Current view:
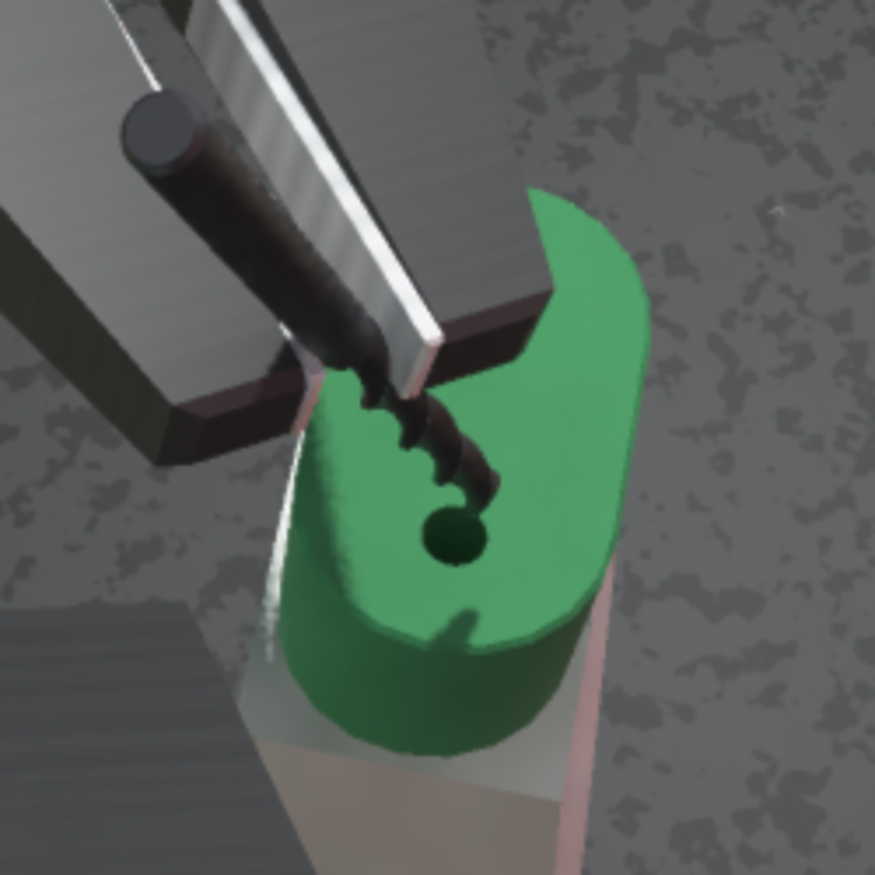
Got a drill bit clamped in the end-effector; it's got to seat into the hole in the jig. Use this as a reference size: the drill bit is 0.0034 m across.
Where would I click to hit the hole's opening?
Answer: (454, 535)
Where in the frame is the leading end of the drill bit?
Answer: (482, 494)
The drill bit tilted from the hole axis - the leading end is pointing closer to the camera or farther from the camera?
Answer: Farther
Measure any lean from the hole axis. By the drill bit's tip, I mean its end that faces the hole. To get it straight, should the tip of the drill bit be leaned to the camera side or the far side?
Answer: Lean it 19° to the camera side.
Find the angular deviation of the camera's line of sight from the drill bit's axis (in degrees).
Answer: 17
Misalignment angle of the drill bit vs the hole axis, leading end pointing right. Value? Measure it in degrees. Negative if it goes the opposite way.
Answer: 15
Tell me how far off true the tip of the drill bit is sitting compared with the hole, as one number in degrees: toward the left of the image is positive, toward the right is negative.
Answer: -15°
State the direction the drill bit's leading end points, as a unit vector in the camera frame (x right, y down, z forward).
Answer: [0.22, 0.14, 0.96]
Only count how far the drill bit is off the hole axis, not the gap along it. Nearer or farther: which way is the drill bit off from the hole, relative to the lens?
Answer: Nearer
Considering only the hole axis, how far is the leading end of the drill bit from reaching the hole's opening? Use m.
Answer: 0.0081 m
